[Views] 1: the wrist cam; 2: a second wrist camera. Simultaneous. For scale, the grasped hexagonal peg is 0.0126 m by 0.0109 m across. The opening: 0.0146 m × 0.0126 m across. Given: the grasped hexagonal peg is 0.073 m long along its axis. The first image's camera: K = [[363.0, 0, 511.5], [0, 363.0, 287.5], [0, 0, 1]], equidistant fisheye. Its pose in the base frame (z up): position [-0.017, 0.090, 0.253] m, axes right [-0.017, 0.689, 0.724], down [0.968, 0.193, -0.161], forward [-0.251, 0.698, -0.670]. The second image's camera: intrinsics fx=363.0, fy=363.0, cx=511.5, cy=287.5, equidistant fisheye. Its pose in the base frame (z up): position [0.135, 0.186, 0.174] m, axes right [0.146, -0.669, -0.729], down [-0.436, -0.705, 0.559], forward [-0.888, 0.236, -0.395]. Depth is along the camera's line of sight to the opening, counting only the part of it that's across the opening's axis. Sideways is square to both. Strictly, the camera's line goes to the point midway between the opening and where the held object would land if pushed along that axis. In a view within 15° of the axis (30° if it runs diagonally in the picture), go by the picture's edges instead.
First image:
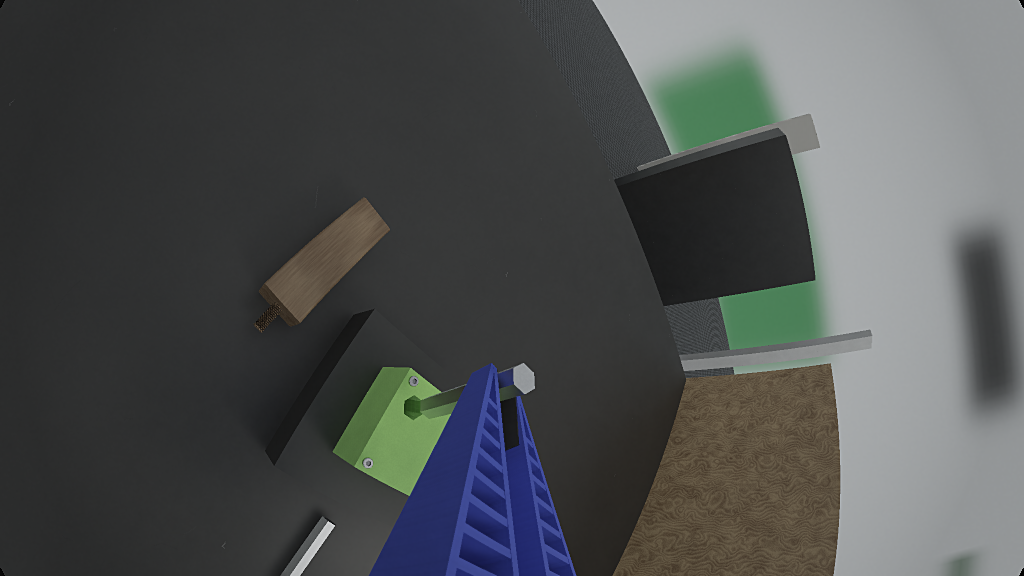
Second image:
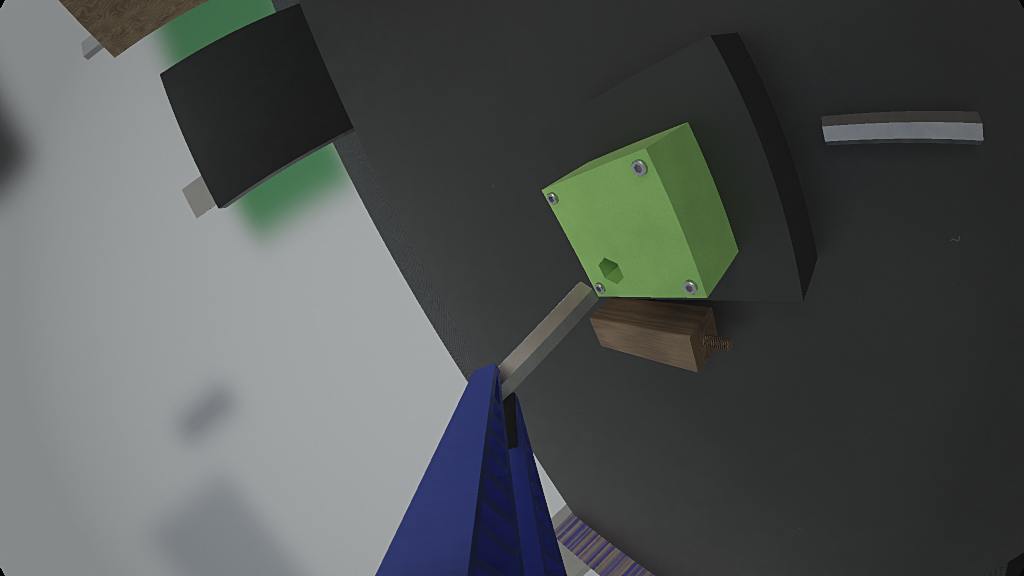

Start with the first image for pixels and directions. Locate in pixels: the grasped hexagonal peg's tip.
(429, 407)
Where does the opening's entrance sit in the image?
(413, 407)
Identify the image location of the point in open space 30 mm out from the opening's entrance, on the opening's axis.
(444, 413)
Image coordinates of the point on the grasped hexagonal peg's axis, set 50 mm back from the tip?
(486, 390)
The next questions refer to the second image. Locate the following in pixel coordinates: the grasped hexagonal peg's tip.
(587, 291)
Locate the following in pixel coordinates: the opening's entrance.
(610, 271)
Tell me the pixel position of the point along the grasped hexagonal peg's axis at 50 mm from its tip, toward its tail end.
(508, 375)
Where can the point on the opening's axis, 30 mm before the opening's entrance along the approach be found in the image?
(567, 309)
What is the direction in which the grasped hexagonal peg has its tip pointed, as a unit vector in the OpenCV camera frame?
[0.70, -0.69, 0.19]
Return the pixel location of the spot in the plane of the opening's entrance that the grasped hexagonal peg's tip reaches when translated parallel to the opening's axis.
(609, 272)
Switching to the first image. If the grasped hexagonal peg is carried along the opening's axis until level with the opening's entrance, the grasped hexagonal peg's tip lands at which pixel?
(414, 404)
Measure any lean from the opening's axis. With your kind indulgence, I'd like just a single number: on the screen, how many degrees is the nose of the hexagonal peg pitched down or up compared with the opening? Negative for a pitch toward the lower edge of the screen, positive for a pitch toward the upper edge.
-13°
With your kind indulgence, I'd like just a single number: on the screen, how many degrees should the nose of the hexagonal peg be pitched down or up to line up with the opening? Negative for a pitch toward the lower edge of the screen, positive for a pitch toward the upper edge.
+13°
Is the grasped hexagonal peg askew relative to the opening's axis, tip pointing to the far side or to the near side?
Far side
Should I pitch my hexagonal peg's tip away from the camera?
No.
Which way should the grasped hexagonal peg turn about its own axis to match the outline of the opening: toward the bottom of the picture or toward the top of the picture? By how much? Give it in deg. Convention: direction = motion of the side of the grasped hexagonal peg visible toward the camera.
Down, 8°
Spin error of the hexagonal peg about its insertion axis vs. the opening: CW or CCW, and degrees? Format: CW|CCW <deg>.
CW 8
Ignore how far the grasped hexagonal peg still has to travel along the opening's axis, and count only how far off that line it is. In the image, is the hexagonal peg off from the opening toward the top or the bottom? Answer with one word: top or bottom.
top
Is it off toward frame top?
Yes
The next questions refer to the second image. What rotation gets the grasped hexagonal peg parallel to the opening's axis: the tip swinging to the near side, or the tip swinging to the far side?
Far side
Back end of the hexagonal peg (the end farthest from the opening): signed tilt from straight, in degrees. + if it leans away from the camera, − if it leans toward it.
13°
